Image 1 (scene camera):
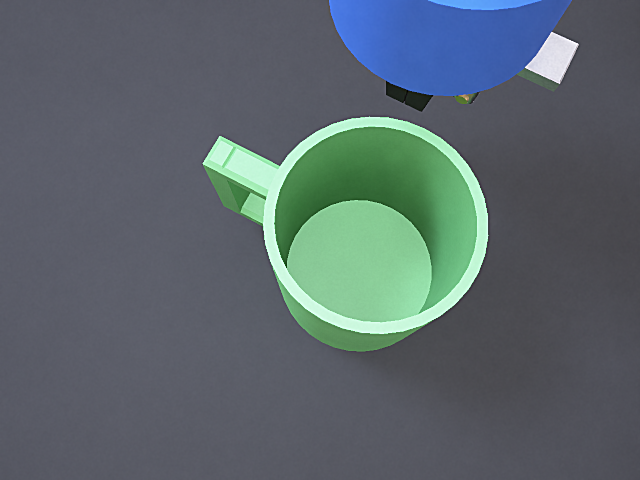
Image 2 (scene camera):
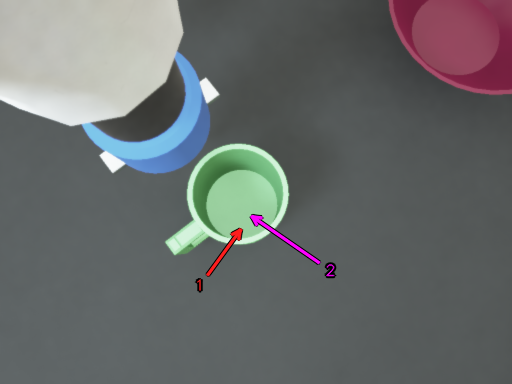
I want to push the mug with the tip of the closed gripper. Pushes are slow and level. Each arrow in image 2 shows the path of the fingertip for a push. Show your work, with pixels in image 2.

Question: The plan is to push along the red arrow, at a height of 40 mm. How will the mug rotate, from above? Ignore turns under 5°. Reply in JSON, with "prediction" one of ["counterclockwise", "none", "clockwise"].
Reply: Center of mass: (234, 205)
Path: (207, 274) to (240, 230)
Looking along the push, its line passes 16 mm right of the center of mass.
Pushing on the right turns it counterclockwise.
Answer: {"prediction": "counterclockwise"}
